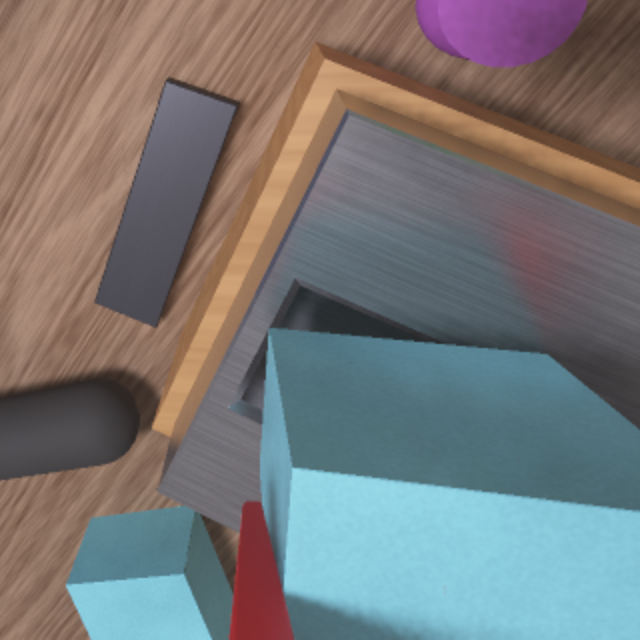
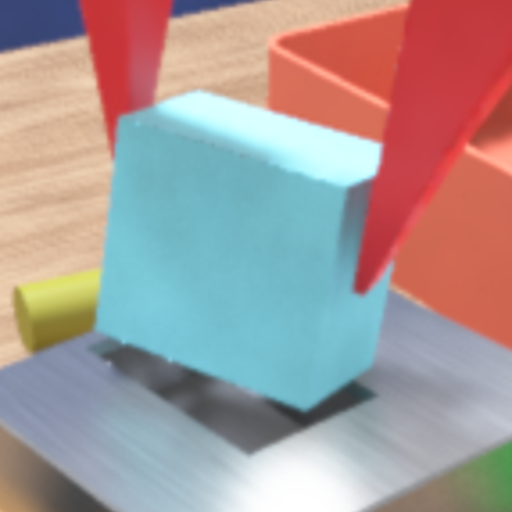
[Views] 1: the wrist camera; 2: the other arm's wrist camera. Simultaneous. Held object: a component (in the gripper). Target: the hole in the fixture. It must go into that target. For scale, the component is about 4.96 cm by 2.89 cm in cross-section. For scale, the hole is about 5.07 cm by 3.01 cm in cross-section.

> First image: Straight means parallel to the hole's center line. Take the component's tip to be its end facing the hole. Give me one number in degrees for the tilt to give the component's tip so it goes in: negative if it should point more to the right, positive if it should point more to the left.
-7°

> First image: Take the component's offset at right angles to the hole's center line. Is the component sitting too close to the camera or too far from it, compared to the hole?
Too close

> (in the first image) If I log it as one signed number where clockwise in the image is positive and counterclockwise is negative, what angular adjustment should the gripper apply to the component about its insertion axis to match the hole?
20°

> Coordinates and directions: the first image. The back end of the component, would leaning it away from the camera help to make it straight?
Yes

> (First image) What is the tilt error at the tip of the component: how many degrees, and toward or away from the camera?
8° away from the camera

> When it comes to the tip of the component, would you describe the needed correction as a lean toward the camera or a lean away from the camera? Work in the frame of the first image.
Toward

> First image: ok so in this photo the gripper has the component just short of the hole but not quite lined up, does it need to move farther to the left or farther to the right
farther to the left

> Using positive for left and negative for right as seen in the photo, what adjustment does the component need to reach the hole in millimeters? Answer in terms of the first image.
+1.0 mm

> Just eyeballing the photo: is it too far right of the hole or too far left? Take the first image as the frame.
It's too far right.
